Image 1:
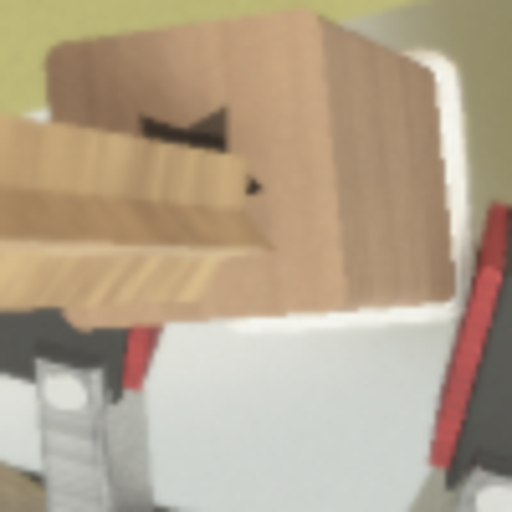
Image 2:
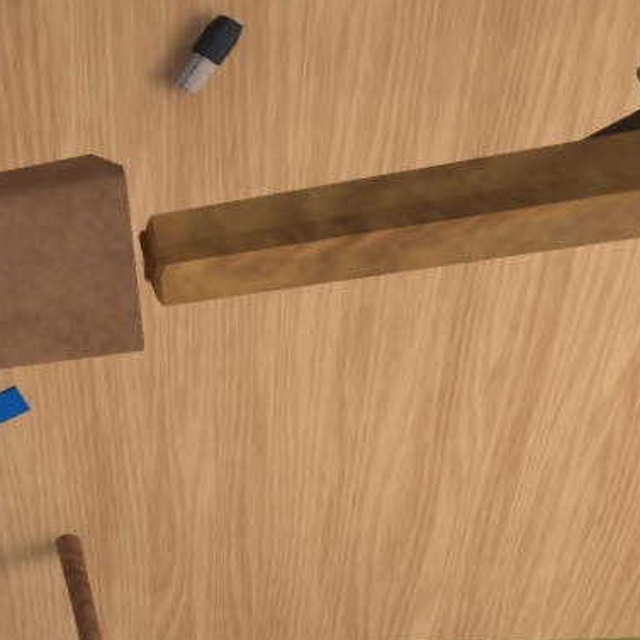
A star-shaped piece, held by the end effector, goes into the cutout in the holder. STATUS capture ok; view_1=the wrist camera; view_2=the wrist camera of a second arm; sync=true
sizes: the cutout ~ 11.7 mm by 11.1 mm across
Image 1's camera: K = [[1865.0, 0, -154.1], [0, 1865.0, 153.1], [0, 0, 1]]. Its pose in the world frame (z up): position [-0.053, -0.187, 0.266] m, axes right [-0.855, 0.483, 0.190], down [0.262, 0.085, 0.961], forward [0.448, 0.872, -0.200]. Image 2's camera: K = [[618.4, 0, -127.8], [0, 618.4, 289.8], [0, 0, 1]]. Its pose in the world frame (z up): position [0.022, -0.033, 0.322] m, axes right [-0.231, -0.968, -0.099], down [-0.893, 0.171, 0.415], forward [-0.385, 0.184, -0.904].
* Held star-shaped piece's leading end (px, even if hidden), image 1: [204, 221]
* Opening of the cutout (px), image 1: [188, 172]
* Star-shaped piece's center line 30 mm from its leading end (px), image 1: [51, 210]
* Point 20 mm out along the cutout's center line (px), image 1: [94, 158]
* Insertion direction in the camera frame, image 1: [0.48, 0.06, 0.88]
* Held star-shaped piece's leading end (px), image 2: [148, 260]
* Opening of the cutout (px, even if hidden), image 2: [114, 243]
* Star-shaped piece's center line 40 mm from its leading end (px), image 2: [531, 199]
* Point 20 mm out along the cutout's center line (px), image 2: [283, 215]
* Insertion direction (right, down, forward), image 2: [-0.96, 0.16, 0.21]
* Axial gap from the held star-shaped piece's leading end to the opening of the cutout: 3.0 mm
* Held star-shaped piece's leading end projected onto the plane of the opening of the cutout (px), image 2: [123, 264]
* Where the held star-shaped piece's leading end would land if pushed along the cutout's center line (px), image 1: [216, 222]

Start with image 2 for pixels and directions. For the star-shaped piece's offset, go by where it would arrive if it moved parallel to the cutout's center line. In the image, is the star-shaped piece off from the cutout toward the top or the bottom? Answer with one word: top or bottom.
bottom

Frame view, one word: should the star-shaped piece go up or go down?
up

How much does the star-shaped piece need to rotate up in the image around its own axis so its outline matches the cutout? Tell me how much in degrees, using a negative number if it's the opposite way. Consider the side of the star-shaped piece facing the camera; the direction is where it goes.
-8

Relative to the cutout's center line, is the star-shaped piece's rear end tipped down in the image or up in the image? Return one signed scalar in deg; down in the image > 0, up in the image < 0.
0

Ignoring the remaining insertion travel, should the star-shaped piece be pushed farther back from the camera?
Yes.

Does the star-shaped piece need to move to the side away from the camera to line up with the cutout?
Yes

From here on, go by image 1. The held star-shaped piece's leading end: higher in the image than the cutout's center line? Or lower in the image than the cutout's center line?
Lower

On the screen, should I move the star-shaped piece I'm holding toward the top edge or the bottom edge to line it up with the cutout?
top
